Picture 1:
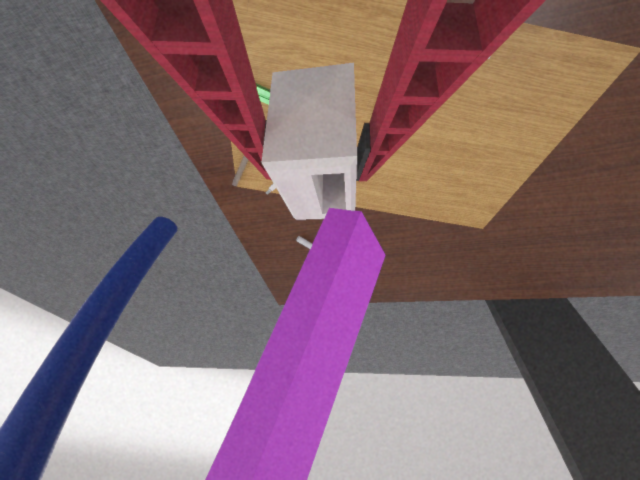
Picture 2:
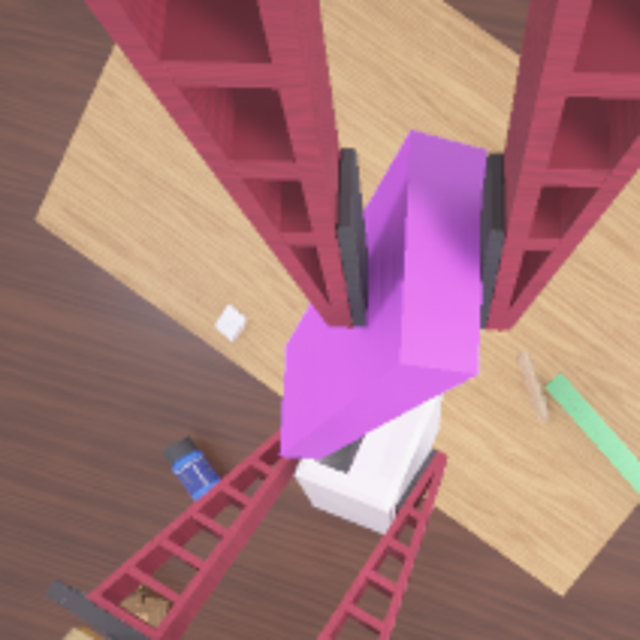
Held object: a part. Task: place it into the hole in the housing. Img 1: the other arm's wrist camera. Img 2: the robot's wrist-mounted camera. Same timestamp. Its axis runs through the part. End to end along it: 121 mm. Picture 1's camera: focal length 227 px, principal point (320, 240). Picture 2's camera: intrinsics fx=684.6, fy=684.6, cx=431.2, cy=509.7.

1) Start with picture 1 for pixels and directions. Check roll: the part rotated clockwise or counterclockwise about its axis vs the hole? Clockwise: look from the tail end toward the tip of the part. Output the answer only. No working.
counterclockwise

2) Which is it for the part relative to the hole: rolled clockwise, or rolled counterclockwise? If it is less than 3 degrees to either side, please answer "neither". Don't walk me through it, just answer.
counterclockwise

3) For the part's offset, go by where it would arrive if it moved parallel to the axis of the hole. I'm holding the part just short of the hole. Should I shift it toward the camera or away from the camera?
I should shift it away from the camera.

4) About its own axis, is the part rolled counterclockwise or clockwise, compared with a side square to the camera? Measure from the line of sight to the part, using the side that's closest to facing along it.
counterclockwise

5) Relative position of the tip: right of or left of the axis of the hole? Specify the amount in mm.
right, 12 mm

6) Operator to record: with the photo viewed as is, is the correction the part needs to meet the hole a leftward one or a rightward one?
Leftward

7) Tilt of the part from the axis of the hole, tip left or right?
right

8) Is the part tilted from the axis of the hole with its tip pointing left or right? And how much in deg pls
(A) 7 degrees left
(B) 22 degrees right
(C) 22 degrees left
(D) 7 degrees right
B
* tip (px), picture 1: (360, 234)
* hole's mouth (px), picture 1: (331, 196)
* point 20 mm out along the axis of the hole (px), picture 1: (331, 238)
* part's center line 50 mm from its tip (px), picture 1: (308, 366)
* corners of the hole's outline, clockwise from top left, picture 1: (311, 174), (344, 173), (346, 212), (322, 213)
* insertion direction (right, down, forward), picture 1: [0.02, -0.95, 0.31]
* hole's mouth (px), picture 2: (351, 422)
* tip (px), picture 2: (302, 403)
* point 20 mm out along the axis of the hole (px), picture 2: (345, 400)
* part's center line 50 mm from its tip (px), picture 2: (338, 365)
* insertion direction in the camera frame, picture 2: [-0.02, 0.23, 0.97]
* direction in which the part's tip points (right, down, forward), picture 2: [-0.35, 0.04, 0.94]
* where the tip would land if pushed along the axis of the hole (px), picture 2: (312, 425)
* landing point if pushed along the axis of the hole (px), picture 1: (358, 188)

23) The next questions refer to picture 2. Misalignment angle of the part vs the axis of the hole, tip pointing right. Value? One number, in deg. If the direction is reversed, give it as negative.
-14

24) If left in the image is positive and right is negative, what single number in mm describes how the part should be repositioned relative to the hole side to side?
-13 mm

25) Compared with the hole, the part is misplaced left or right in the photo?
Left
